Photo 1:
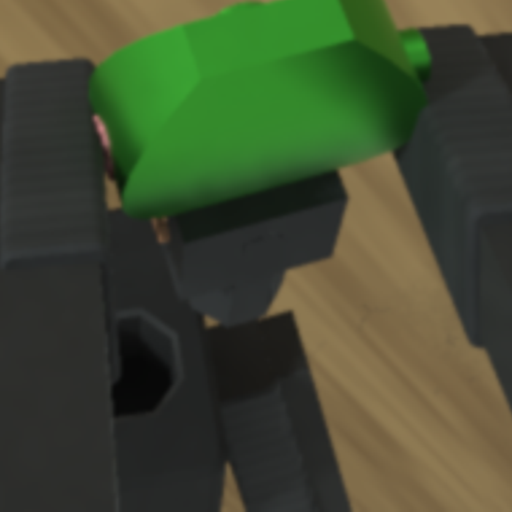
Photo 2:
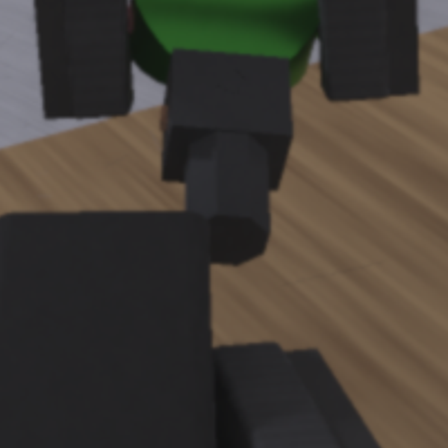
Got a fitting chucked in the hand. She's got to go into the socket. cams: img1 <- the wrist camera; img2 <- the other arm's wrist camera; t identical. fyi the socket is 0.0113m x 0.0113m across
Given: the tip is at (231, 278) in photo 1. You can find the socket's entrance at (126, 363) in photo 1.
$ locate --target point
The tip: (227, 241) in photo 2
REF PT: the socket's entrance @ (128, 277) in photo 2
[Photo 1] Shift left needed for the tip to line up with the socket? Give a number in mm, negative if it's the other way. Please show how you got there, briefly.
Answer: Tip at (231, 278), socket at (126, 363)
Gap along the axis ≈ 9.8 mm
Pushed straight in, it lands at (228, 308)
Its miss has a component of 99.8 px right
Scale that way ≈ 8.53 px/mm
Offset = 99.8 / 8.53 = 11.7 mm
Answer: 11.7
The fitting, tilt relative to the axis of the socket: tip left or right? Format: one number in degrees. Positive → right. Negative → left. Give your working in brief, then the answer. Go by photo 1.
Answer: Tip at (231, 278)
50 mm back along its center line: (261, 75)
If it were straight, that would be at (251, 69)
The difference has a component of 9.9 px right
At about 11.31 px/mm, that's 9.9 / 11.31 = 0.9 mm
Its tail end leans asin(0.9 / 50) = 1° that way, so its tip points left
Answer: -1
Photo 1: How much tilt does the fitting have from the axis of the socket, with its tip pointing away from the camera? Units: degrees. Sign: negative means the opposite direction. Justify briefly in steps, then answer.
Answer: If it were straight, the fitting would be seen about 21° from end-on
It's seen about 21° from end-on
Its tail end leans 21 - 21 = 0°
Answer: 0
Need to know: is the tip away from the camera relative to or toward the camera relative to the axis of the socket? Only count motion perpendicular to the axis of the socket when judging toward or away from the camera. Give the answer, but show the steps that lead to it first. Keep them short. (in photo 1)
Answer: Photo 1: tip at (231, 278), socket at (126, 363)
Photo 2: tip at (227, 241), socket at (128, 277)
Let g be the gap along the axis, d the offset away from photo 1's camera, and s the offset to the right in photo 1
s ≈ 11.7 mm
In photo 1 it looks 8.6 mm out along the axis: 0.31 g + 0.95 d - 0.09 s = 8.6
In photo 2 it looks 5.1 mm out along the axis: 0.78 g - 0.61 d + 0.15 s = 5.1
Solving: g = 9.7 mm, d = 7.0 mm
Answer: Away
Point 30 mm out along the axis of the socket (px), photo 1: (122, 266)
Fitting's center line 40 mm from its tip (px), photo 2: (223, 39)
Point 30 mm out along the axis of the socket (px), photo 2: (132, 112)
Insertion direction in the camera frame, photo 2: [-0.08, 0.74, -0.66]
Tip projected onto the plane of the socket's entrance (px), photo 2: (230, 299)
